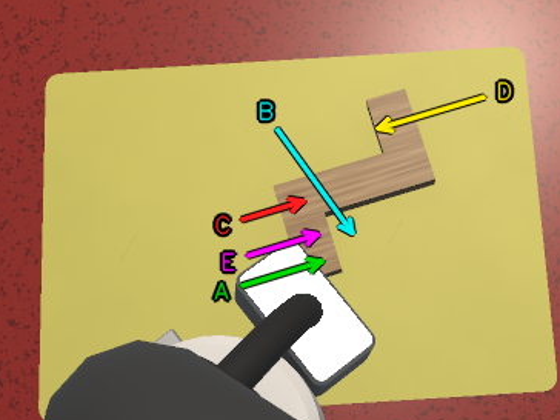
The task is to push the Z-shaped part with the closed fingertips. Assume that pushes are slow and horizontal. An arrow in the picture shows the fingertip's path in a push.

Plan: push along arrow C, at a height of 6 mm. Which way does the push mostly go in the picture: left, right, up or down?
right

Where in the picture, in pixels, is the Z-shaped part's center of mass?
(354, 185)

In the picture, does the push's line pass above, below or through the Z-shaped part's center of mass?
Through it

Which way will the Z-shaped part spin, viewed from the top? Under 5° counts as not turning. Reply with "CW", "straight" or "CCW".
straight
